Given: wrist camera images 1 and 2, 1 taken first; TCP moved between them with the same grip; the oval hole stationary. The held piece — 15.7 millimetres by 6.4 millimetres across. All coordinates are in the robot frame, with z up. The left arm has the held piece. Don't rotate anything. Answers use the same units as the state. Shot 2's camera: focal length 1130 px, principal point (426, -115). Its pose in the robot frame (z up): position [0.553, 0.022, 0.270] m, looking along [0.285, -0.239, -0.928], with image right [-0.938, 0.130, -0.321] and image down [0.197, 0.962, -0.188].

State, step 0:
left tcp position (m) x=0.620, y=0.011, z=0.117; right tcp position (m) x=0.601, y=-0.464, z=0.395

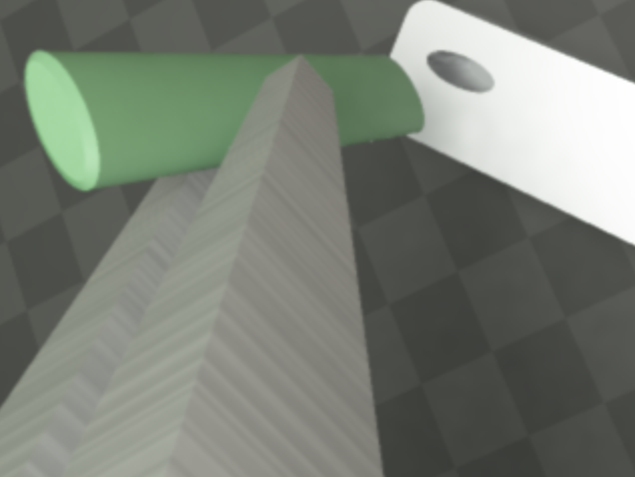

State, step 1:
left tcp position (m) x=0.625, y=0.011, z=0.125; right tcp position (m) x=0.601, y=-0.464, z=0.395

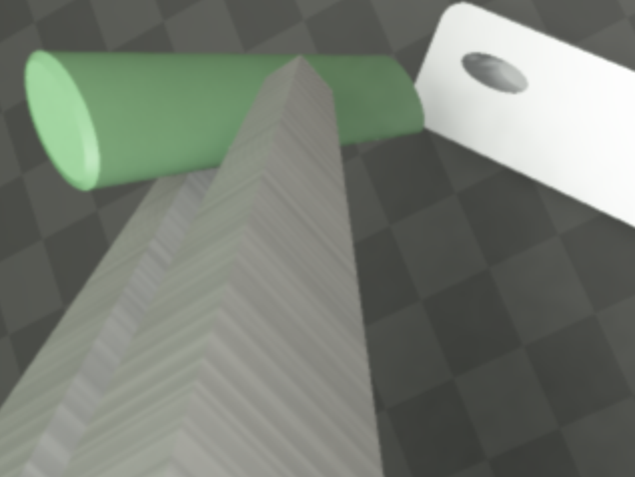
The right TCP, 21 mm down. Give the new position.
x=0.601, y=-0.464, z=0.374
